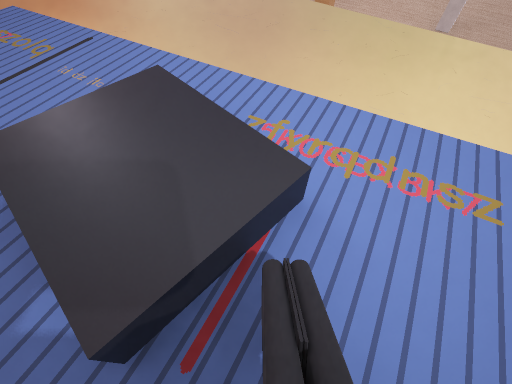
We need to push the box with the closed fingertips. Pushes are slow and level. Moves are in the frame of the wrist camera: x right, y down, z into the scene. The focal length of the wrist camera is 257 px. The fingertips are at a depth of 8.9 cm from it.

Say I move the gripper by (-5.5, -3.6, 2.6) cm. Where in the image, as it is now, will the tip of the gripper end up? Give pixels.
(154, 183)

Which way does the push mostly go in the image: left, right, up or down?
left

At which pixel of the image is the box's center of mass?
(145, 171)

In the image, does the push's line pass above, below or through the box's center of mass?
Through it

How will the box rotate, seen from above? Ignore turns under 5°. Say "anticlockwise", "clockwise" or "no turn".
no turn
